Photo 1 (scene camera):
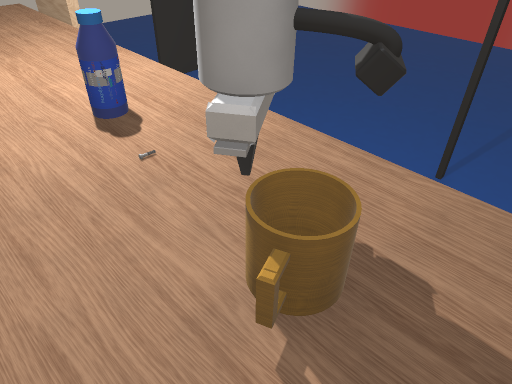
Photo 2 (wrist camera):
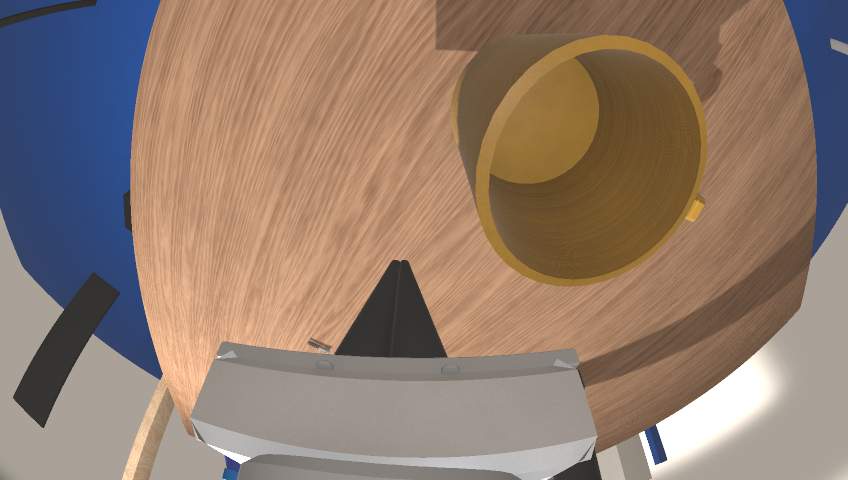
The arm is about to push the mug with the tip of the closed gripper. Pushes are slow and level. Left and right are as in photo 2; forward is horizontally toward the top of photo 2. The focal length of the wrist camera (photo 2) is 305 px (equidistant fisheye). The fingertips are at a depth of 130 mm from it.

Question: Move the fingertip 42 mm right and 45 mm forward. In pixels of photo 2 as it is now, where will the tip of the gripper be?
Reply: [514, 169]

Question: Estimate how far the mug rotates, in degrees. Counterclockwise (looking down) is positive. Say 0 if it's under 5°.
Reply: -11

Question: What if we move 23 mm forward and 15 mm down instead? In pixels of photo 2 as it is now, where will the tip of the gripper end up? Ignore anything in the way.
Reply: [400, 201]

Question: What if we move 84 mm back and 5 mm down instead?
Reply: [408, 359]
